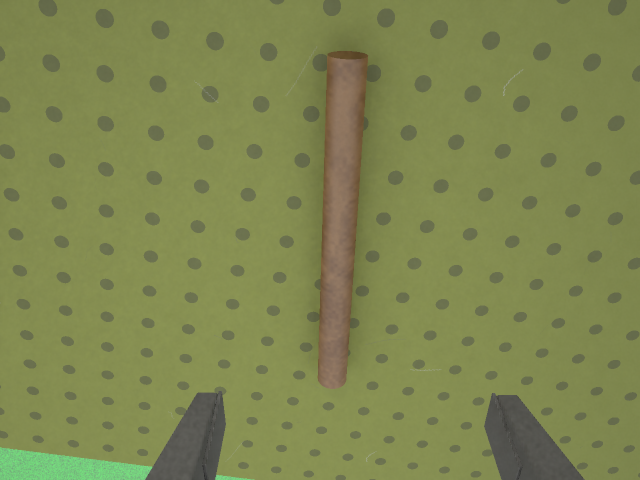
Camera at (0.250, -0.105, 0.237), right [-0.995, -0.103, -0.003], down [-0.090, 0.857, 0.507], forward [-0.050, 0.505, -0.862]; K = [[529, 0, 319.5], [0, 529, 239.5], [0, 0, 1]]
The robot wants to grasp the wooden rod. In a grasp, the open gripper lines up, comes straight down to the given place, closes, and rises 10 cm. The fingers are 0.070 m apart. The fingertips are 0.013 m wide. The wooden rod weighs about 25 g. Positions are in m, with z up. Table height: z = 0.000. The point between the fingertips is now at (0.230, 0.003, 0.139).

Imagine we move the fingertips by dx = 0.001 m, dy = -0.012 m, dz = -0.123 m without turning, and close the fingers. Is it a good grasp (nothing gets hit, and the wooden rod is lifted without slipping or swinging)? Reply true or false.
false

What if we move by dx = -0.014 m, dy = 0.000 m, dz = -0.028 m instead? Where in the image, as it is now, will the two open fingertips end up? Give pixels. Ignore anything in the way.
(284, 341) and (508, 343)

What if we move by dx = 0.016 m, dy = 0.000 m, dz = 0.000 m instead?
(162, 403) and (427, 405)

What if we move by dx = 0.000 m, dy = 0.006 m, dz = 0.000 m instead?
(223, 423) and (481, 424)

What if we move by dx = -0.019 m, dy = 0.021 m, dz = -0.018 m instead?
(292, 415) and (513, 416)
